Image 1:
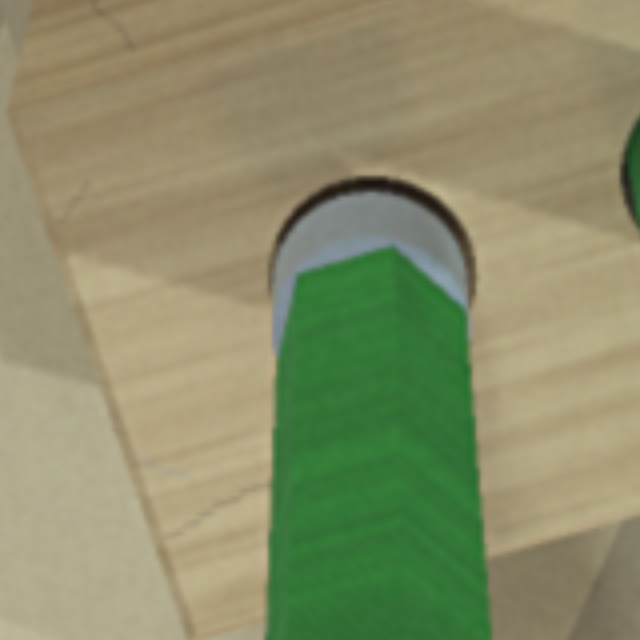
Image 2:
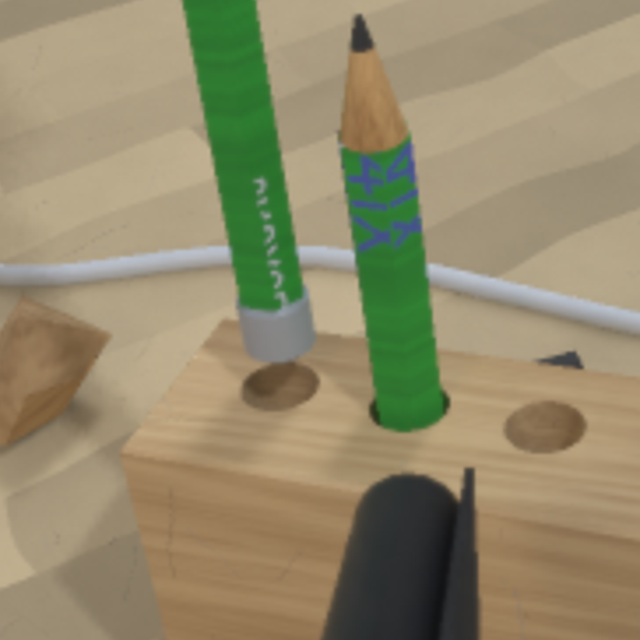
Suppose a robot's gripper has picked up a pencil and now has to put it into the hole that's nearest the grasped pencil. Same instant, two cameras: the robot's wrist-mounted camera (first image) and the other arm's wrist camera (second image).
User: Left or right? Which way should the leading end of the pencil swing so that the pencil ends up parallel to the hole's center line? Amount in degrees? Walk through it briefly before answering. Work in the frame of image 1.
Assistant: Leading end at [369, 279]
30 mm back along its center line: [373, 468]
If it were straight, that would be at [373, 468]
The difference has a component of 0.0 px left
At about 20.09 px/mm, that's 0.0 / 20.09 = 0.0 mm
Its rear end leans asin(0.0 / 30) = 0° that way
=> 0 deg
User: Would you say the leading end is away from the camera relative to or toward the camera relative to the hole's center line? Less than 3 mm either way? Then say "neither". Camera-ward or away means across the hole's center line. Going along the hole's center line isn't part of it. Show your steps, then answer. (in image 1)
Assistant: Image 1: leading end at [369, 279], hole at [372, 275]
Image 2: leading end at [281, 346], hole at [279, 386]
Let g be the gap along the axis, d the offset away from image 1's camera, and s the offset to the right in image 1
s ≈ -0.2 mm
In image 1 it looks 0.2 mm out along the axis: 0.31 g + 0.95 d = 0.2
In image 2 it looks 5.8 mm out along the axis: 0.8 g - 0.41 d - 0.43 s = 5.8
Solving: g = 6.2 mm, d = -1.8 mm
=> neither
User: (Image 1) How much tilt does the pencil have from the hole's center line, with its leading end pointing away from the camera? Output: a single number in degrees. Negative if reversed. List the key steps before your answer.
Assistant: Leading end at [369, 279]
30 mm back along its center line: [373, 468]
If it were straight, that would be at [373, 468]
The difference has a component of 0.0 px away from the camera
At about 18.83 px/mm, that's 0.0 / 18.83 = 0.0 mm
Its rear end leans asin(0.0 / 30) = 0° that way
=> 0
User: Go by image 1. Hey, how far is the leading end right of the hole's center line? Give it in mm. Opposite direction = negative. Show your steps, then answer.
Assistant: Leading end at [369, 279], hole at [372, 275]
Gap along the axis ≈ 6.2 mm
Pushed straight in, it lands at [369, 245]
Its miss has a component of 2.8 px left
Scale that way ≈ 17.55 px/mm
Offset = 2.8 / 17.55 = 0.2 mm
=> -0.2
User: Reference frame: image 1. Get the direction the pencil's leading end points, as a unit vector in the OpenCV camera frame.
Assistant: [0.01, -0.31, 0.95]
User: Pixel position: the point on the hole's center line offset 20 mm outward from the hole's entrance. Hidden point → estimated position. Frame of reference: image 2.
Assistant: [259, 276]
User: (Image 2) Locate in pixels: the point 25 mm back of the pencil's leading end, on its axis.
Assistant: [255, 203]
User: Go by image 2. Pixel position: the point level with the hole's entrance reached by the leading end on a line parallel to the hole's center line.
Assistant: [287, 379]
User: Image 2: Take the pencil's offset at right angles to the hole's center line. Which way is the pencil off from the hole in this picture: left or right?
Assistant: right
